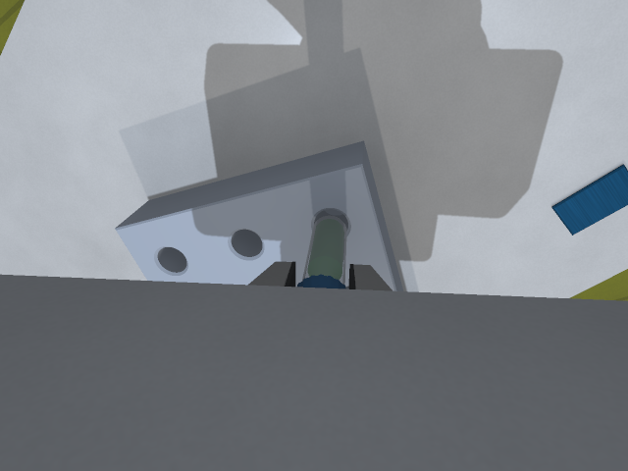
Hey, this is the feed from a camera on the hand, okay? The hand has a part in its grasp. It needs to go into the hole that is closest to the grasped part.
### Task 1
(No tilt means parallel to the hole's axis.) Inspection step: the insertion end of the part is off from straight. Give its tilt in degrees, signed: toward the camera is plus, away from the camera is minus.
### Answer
-2°
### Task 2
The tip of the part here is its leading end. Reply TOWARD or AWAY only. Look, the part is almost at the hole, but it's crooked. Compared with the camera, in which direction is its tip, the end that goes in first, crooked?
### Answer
AWAY
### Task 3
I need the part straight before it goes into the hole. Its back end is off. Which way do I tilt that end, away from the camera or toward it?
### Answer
Away from the camera.
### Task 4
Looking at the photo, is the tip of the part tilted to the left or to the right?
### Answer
To the left.
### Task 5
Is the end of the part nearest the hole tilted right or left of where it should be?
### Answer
left
